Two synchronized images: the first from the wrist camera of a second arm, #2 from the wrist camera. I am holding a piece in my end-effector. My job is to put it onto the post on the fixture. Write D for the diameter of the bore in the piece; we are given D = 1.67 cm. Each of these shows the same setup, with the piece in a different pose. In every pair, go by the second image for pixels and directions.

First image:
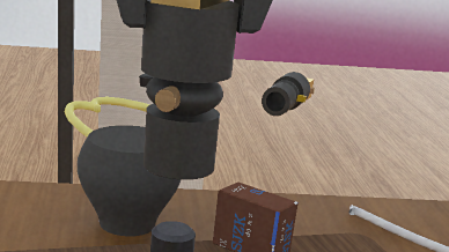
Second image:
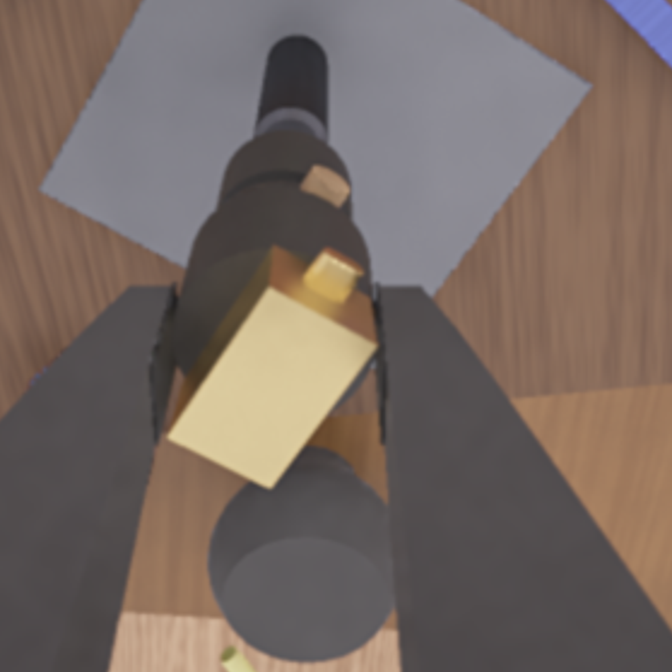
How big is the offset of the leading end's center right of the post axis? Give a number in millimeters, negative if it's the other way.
0
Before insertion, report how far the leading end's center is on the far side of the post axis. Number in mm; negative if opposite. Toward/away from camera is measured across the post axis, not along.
0
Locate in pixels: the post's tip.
[290, 147]
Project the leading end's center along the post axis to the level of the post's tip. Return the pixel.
[290, 145]
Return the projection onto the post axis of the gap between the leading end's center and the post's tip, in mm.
24

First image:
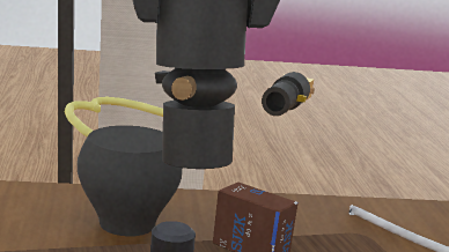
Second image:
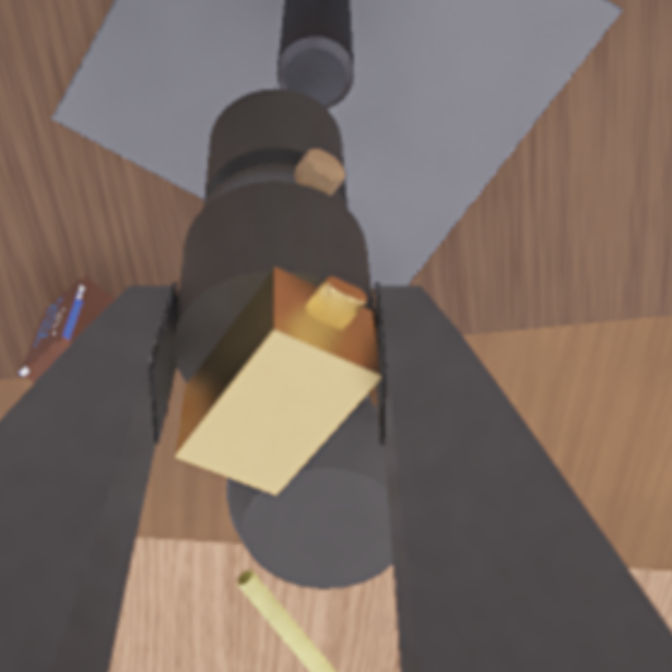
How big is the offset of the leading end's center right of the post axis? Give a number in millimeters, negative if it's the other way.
-7
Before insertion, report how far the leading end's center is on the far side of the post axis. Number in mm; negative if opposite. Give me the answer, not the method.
4
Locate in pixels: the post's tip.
[315, 77]
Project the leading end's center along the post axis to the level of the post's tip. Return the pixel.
[280, 94]
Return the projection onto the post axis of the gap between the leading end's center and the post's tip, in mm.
25

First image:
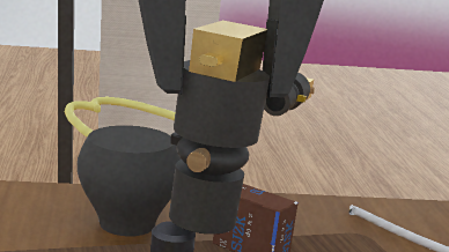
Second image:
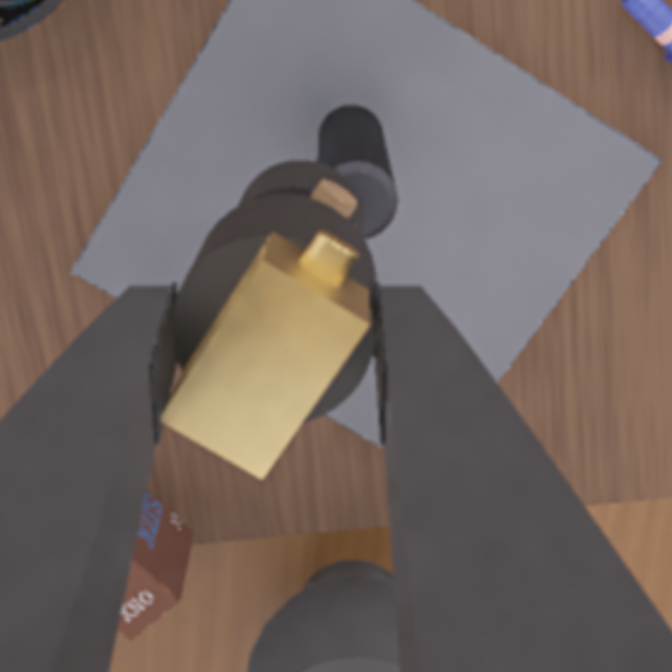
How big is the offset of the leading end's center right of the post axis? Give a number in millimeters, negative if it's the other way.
-11
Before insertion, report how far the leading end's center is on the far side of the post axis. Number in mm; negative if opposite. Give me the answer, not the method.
3
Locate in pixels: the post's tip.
[357, 204]
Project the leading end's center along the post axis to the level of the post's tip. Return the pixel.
[301, 218]
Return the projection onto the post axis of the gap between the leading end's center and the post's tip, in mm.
2

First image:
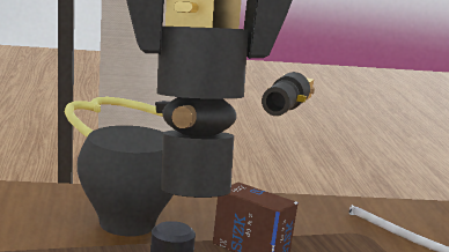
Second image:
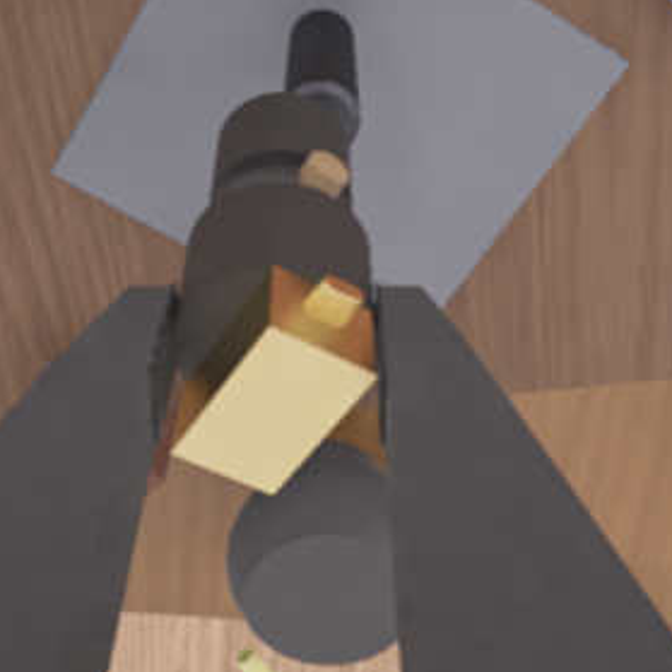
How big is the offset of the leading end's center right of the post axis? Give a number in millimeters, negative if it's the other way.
-7
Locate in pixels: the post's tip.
[320, 122]
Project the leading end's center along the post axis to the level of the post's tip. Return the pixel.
[286, 122]
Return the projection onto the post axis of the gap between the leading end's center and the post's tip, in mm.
15

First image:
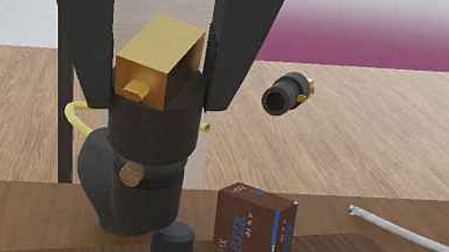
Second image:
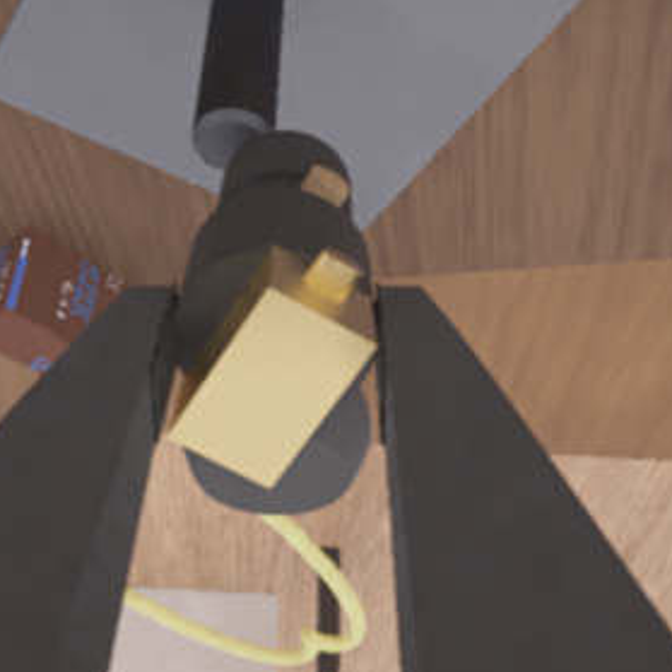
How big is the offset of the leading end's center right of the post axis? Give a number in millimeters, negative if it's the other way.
11
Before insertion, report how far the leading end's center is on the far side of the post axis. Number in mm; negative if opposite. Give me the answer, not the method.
5
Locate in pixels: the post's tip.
[232, 147]
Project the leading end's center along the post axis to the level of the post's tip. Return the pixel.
[287, 170]
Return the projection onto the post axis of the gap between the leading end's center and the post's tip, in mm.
5

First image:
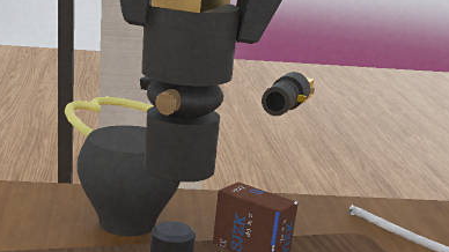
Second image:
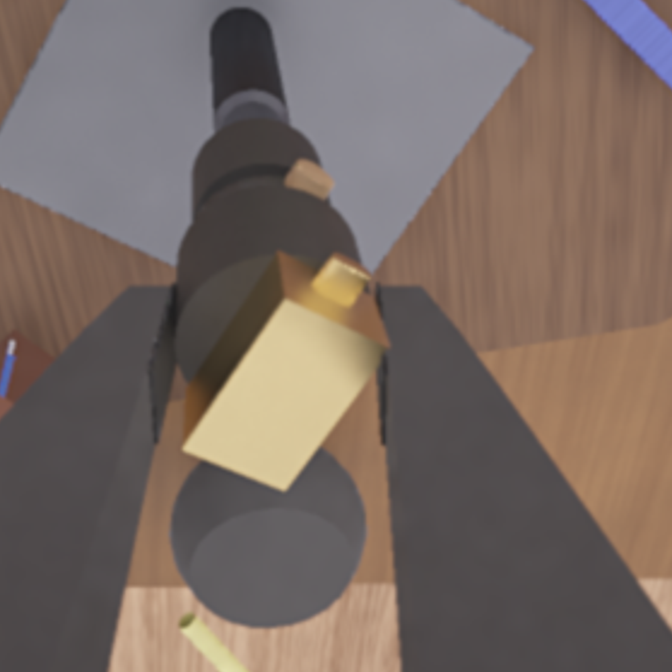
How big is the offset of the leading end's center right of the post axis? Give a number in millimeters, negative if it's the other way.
0
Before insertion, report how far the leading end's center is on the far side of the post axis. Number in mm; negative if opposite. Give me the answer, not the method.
0
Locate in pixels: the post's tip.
[252, 130]
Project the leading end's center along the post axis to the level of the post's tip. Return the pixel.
[251, 130]
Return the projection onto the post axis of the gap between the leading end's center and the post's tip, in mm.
23
